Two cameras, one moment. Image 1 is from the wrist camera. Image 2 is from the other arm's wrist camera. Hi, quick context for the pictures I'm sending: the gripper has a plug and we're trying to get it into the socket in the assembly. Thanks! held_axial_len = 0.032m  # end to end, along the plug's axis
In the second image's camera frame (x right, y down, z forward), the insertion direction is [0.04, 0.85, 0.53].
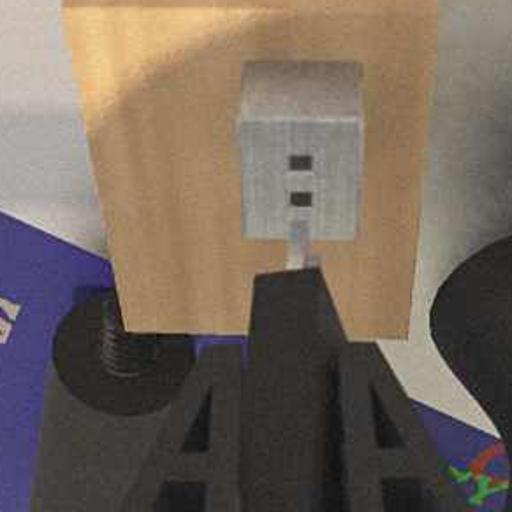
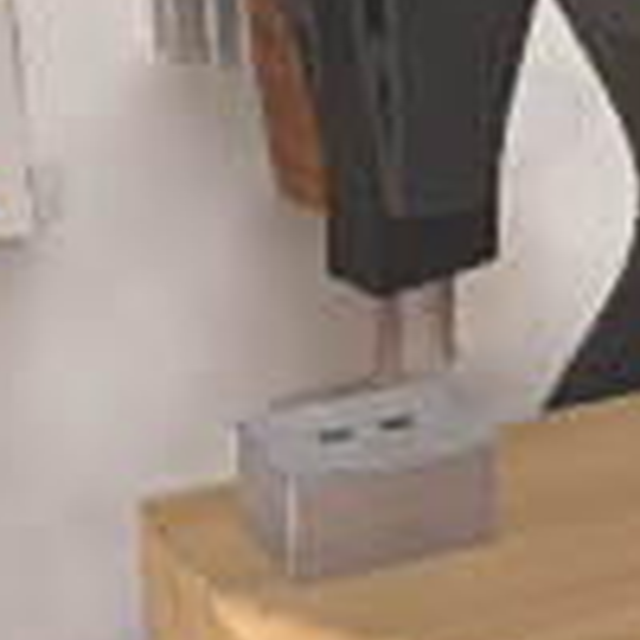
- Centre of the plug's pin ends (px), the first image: [306, 242]
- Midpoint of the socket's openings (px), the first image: [300, 183]
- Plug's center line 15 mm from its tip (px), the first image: [299, 372]
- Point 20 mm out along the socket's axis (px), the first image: [291, 355]
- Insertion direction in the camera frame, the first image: [0.06, -0.64, 0.77]
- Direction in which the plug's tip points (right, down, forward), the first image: [0.07, -0.63, 0.77]
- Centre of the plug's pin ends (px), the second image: [415, 368]
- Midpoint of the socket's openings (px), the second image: [364, 427]
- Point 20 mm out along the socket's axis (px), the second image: [356, 172]
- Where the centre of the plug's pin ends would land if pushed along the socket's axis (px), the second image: [416, 411]
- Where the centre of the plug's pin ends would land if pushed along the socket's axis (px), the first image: [307, 215]
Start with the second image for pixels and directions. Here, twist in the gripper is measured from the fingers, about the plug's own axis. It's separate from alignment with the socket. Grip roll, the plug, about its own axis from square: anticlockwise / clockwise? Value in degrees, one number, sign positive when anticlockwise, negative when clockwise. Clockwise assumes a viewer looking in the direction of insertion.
+14
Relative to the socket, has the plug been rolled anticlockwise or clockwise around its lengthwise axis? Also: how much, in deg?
14 degrees anticlockwise
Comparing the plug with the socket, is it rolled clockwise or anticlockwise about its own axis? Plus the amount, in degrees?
14 degrees anticlockwise
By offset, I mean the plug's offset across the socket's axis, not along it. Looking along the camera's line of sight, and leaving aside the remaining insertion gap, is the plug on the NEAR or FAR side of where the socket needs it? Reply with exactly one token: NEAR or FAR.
FAR
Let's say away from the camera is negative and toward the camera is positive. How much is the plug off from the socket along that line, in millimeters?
-2.4 mm
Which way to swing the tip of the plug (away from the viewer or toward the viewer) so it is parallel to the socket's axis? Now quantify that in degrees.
1 degree toward
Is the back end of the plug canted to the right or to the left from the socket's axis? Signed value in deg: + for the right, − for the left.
0
